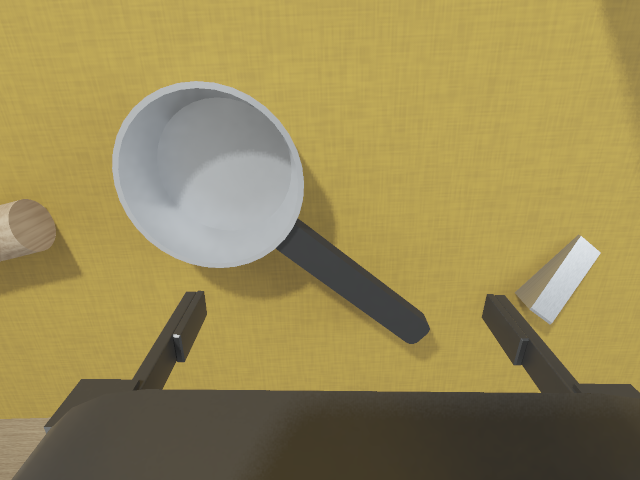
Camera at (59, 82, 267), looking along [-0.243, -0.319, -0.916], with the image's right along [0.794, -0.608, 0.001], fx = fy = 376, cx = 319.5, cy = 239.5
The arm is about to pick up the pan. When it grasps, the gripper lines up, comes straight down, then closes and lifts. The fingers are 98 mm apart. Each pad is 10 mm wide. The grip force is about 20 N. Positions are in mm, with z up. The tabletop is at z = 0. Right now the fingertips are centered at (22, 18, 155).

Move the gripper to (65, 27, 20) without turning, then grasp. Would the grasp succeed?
No

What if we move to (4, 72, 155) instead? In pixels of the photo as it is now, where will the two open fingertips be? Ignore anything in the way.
(45, 214) and (353, 218)

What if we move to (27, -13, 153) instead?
(274, 346) and (532, 349)

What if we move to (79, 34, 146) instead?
(305, 160) and (606, 164)

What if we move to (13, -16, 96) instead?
(269, 292) and (454, 294)

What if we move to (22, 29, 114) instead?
(214, 233) and (434, 236)

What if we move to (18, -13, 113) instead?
(270, 300) and (472, 302)

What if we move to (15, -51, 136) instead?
(312, 387) and (523, 389)

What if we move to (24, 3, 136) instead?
(247, 298) and (486, 300)
